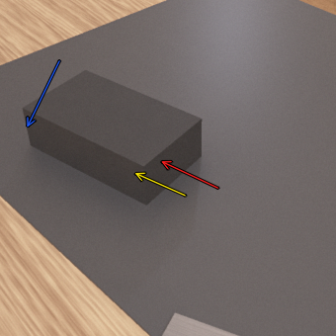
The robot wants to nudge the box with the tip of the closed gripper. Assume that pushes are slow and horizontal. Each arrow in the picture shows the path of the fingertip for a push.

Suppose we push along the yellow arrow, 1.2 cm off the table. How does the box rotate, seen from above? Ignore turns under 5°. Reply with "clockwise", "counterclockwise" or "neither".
clockwise
